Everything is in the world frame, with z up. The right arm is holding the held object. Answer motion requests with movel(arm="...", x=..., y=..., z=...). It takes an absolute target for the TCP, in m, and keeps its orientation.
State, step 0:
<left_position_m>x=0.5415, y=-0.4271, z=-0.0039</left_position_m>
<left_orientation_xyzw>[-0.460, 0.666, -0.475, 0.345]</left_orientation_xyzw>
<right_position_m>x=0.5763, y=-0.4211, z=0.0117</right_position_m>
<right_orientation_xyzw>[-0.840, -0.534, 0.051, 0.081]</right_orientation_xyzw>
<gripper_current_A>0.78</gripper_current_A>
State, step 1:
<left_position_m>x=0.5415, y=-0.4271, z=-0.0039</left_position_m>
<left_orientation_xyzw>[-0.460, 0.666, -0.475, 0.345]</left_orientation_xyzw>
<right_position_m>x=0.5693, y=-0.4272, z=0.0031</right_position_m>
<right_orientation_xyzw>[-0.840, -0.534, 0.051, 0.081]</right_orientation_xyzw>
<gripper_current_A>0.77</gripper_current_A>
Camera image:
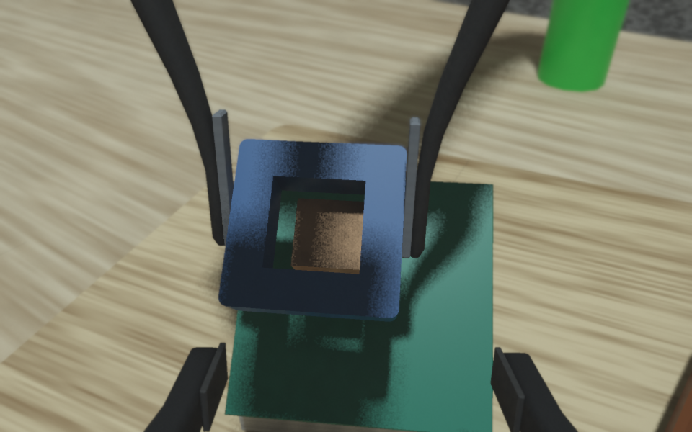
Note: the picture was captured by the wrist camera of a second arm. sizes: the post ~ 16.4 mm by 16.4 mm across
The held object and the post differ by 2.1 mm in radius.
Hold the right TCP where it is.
movel(arm="right", x=0.5693, y=-0.4272, z=0.0031)
